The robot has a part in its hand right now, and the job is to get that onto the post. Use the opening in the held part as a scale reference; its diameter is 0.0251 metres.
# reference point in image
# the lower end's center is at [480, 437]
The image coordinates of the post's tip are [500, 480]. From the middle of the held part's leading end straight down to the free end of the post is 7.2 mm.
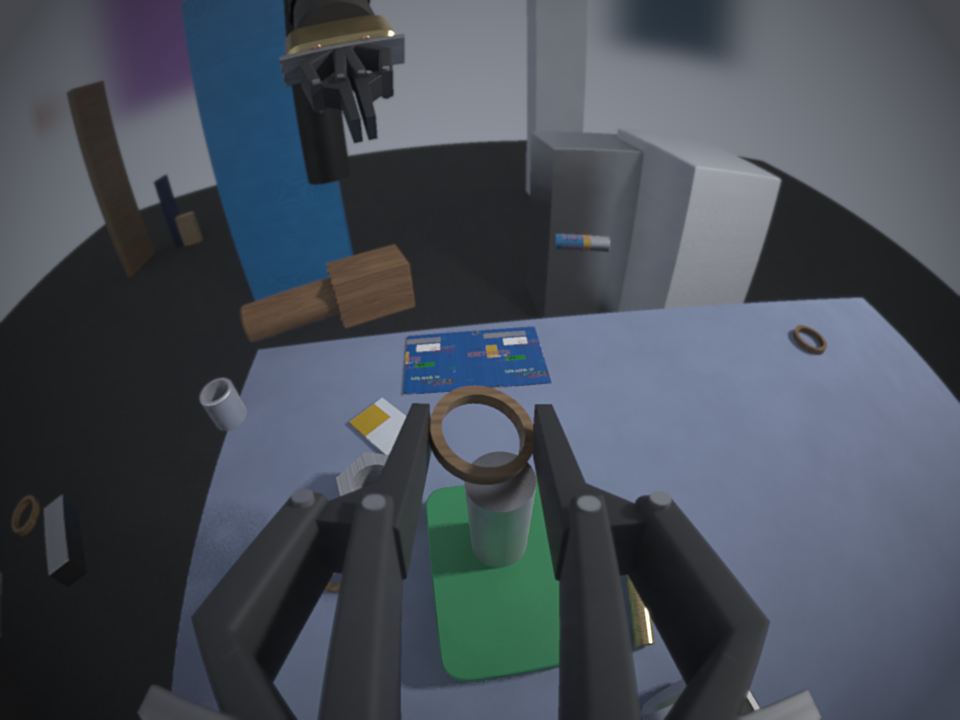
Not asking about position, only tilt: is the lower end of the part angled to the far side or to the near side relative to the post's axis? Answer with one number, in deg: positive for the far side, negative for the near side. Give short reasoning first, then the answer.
Lower end at [480, 437]
10 mm back along its center line: [488, 419]
If it were straight, that would be at [479, 416]
The difference has a component of 2.9 px to the near side
At about 2.68 px/mm, that's 2.9 / 2.68 = 1.1 mm
Its rear end leans asin(1.1 / 10) = 6° that way, so its lower end points to the far side
=> +6

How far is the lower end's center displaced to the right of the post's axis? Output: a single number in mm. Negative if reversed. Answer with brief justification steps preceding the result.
Lower end at [480, 437], post at [500, 480]
Gap along the axis ≈ 7.2 mm
Pushed straight on, it lands at [480, 451]
Its miss has a component of 18.8 px left
Scale that way ≈ 3.25 px/mm
Offset = 18.8 / 3.25 = 5.8 mm
=> -5.8

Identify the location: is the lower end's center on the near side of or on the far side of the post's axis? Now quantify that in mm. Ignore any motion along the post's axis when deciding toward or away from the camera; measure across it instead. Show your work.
Lower end at [480, 437], post at [500, 480]
Gap along the axis ≈ 7.2 mm
Pushed straight on, it lands at [480, 451]
Its miss has a component of 29.4 px to the far side
Scale that way ≈ 2.68 px/mm
Offset = 29.4 / 2.68 = 11.0 mm
=> 11.0 mm to the far side
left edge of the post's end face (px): [464, 481]
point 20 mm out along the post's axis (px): [500, 440]
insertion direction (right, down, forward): [0.03, 0.75, 0.66]
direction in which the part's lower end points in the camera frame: [-0.23, 0.65, 0.72]
